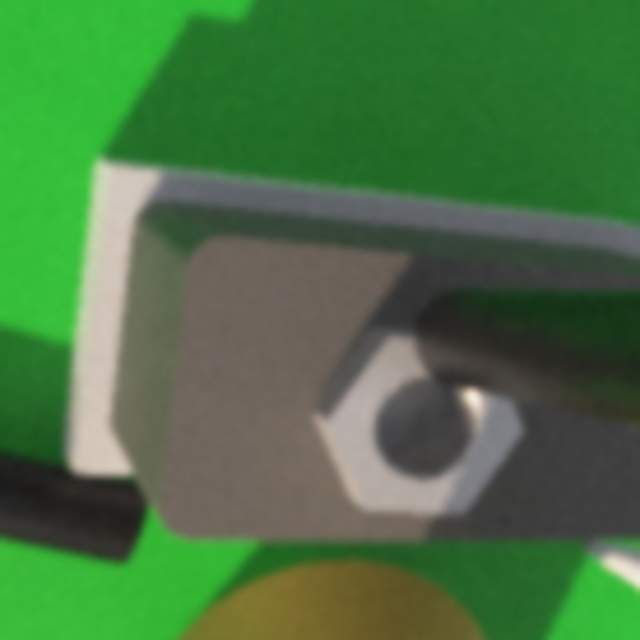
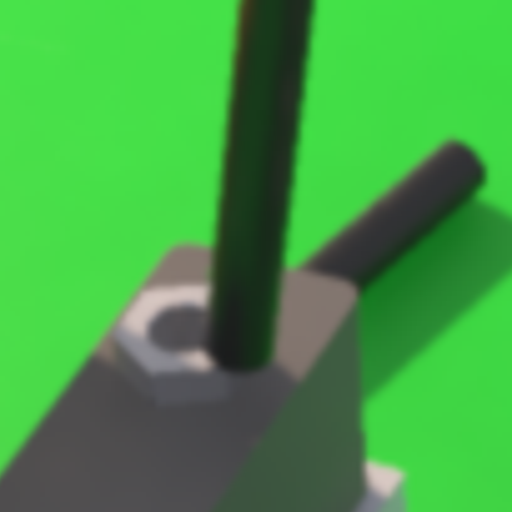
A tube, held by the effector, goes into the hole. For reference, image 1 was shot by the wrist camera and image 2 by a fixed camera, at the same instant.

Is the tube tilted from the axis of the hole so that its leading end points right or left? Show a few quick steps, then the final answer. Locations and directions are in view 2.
Leading end at [238, 349]
50 mm back along its center line: [267, 87]
If it were straight, that would be at [217, 82]
The difference has a component of 49.6 px right
At about 7.01 px/mm, that's 49.6 / 7.01 = 7.1 mm
Its tail end leans asin(7.1 / 50) = 8° that way, so its leading end points left
Final answer: left
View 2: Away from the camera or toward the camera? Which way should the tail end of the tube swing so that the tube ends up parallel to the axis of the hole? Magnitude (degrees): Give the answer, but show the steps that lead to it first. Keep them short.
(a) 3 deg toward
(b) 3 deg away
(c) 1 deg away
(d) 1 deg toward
If it were straight, the tube would be seen about 49° from end-on
It's seen about 48° from end-on
Its tail end leans 49 - 48 = 1° toward the camera, so its leading end points away from the camera
Final answer: c
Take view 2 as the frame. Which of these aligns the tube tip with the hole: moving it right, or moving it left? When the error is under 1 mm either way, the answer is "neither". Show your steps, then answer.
Leading end at [238, 349], hole at [184, 327]
Gap along the axis ≈ 0.9 mm
Pushed straight in, it lands at [238, 353]
Its miss has a component of 51.7 px right
Scale that way ≈ 6.65 px/mm
Offset = 51.7 / 6.65 = 7.8 mm
Final answer: left
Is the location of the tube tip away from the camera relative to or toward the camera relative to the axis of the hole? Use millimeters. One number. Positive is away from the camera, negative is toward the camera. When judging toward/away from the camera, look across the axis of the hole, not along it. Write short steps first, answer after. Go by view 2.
View 2: leading end at [238, 349], hole at [184, 327]
View 1: leading end at [464, 337], hole at [428, 426]
Let g be the gap along the axis, d the offset away from view 2's camera, and s the offset to the right in view 2
s ≈ 7.8 mm
In view 2 it looks -3.9 mm out along the axis: 0.76 g + 0.65 d - 0.01 s = -3.9
In view 1 it looks -9.9 mm across the axis (down is positive): 0.87 d - 0.49 s = -9.9
Solving: g = 0.9 mm, d = -7.0 mm
Final answer: -7.0
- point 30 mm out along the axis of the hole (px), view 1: [531, 501]
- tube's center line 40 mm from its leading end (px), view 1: [610, 355]
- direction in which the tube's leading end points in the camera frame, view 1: [-0.45, 0.00, 0.89]
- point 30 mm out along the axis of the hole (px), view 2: [170, 171]
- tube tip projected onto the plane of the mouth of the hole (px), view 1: [461, 336]
